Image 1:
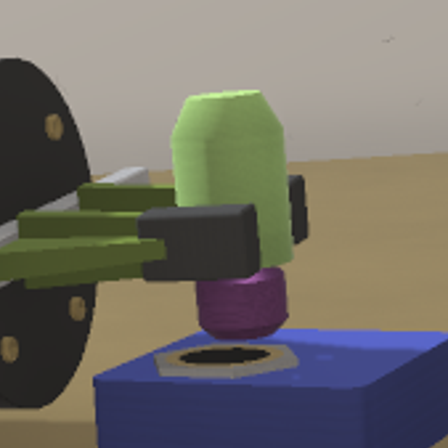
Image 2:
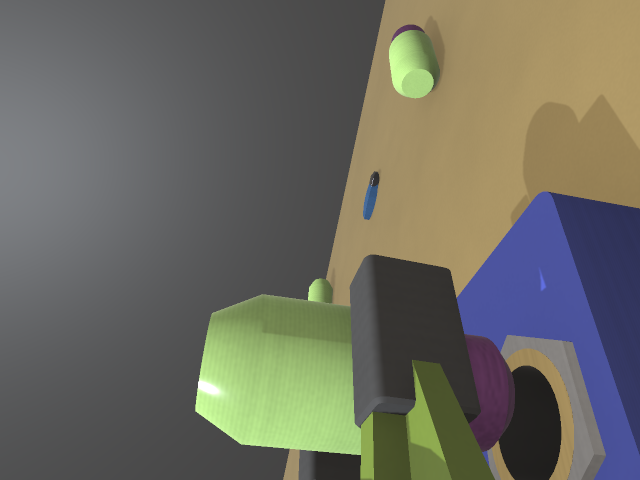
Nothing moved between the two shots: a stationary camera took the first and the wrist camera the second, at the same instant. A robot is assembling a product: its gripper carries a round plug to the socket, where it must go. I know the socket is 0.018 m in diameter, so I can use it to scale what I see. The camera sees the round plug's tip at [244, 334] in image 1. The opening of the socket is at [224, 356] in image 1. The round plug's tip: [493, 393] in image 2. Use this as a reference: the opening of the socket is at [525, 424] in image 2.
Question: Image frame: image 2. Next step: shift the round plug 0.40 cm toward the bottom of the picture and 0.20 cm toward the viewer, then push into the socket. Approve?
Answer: Not yet. Tilt the round plug's tail end 2.2 degrees away from the viewer, pivoting on its tip. Then make that move, and push it straight in.
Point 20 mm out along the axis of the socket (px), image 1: [219, 254]
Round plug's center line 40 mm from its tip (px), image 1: [226, 126]
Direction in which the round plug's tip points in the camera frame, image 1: [0.09, 0.95, 0.29]
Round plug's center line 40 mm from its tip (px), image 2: [244, 365]
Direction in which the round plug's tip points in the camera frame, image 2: [0.98, 0.15, 0.15]
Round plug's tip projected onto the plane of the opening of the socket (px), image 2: [518, 397]
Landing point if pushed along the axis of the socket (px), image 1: [245, 356]
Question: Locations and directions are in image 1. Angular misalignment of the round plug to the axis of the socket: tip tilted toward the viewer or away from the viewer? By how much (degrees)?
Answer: Away, 0.8 degrees
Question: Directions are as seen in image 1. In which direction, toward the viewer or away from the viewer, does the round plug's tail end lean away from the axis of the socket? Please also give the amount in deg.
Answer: Toward, 0.8 degrees
